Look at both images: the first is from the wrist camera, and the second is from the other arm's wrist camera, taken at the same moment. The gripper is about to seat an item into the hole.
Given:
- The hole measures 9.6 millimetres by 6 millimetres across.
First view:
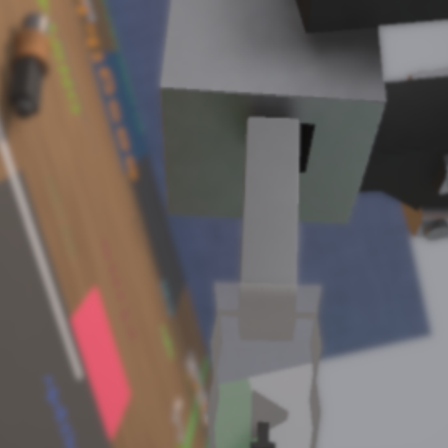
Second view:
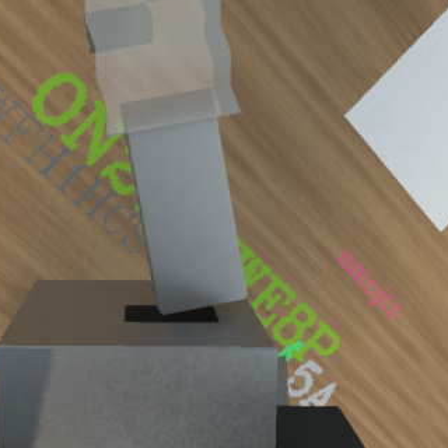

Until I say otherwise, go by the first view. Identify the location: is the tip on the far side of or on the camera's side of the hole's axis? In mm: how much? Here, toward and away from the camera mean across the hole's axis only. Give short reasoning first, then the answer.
The first view: tip at x=272, y=136, hole at x=285, y=148
The second view: tip at x=200, y=299, hole at x=170, y=313
Let g be the gap along the axis, d the offset away from the first view's camera, and s the offset to the right in the first view
s ≈ -1.4 mm
In the first view it looks -1.2 mm out along the axis: 0.8 g + 0.61 d + 0.01 s = -1.2
In the second view it looks 3.1 mm across the axis (right is positive): -0.99 d + 0.13 s = 3.1
Solving: g = 1.0 mm, d = -3.3 mm
Answer: 3.3 mm to the camera's side
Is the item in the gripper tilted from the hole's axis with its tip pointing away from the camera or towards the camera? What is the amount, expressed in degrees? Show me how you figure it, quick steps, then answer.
If it were straight, the item would be seen about 52° from end-on
It's seen about 63° from end-on
Its back end leans 63 - 52 = 11° away from the camera, so its tip points towards the camera
Answer: 11° towards
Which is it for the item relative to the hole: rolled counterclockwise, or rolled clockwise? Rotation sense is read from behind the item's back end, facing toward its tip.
Counterclockwise
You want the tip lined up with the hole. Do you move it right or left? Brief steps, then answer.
Tip at x=272, y=136, hole at x=285, y=148
Gap along the axis ≈ 1.0 mm
Pushed straight in, it lands at x=272, y=129
Its miss has a component of 12.6 px left
Scale that way ≈ 8.74 px/mm
Offset = 12.6 / 8.74 = 1.4 mm
Answer: Right
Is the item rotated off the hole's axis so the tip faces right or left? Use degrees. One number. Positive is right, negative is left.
+1
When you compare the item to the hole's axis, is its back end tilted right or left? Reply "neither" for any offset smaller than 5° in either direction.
neither
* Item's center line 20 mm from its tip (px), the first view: x=267, y=311
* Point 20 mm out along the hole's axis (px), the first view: x=284, y=304
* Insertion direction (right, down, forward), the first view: [0.01, -0.83, 0.56]
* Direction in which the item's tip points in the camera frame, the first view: [0.03, -0.92, 0.39]
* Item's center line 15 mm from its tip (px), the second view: x=175, y=162
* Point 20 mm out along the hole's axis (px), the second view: x=172, y=121
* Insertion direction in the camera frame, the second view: [-0.01, 1.00, 0.08]
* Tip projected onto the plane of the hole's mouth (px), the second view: x=199, y=309
